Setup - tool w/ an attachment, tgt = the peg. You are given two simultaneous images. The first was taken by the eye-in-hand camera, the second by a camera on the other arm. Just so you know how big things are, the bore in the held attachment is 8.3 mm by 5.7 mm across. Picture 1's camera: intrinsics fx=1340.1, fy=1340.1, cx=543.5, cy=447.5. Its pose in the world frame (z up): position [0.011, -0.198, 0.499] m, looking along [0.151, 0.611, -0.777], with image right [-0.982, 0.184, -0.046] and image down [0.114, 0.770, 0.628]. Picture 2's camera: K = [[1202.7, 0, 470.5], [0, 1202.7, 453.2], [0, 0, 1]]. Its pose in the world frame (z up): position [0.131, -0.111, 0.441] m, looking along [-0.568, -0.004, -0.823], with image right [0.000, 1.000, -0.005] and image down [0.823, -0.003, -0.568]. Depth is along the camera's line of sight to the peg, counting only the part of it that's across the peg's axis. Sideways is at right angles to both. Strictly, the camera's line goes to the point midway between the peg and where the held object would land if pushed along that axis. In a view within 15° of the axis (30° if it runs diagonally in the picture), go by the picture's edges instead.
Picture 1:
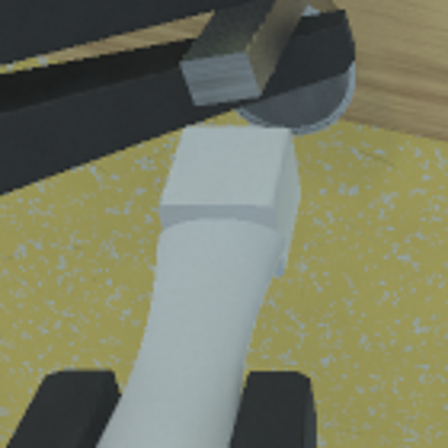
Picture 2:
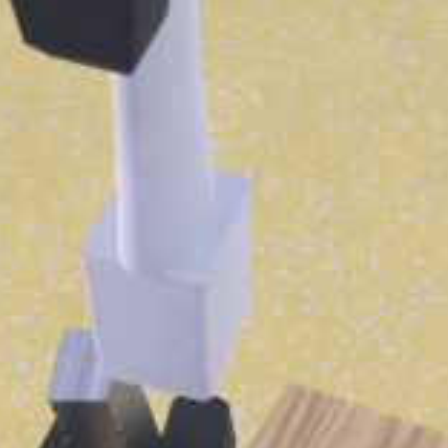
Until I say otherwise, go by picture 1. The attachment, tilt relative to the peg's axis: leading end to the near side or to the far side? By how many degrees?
4.8° to the near side
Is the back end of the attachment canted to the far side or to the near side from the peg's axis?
far side
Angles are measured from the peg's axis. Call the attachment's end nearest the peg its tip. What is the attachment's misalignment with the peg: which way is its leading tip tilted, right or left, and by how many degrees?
Left, 7.3 degrees
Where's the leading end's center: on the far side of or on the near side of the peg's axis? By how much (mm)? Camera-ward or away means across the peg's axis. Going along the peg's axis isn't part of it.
6 mm to the far side
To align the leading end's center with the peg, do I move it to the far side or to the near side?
near side
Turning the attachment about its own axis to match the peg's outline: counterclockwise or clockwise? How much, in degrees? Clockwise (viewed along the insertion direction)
11.3° counterclockwise
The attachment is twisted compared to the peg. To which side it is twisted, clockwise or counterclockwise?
Clockwise
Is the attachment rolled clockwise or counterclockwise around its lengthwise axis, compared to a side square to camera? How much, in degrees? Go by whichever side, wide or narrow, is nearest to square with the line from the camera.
20.6° counterclockwise
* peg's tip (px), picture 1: (220, 79)
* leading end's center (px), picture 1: (243, 161)
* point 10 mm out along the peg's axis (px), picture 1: (196, 119)
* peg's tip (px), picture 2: (84, 363)
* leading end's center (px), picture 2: (177, 338)
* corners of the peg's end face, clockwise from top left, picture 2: (62, 328), (121, 328), (107, 400), (45, 400)
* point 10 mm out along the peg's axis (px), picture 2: (51, 287)
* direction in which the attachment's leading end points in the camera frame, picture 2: [-0.15, 0.57, 0.81]
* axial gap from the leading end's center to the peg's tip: 3 mm
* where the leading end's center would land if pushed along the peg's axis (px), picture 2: (184, 359)
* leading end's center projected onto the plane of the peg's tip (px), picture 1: (249, 149)
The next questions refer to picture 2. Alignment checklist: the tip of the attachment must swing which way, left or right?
right
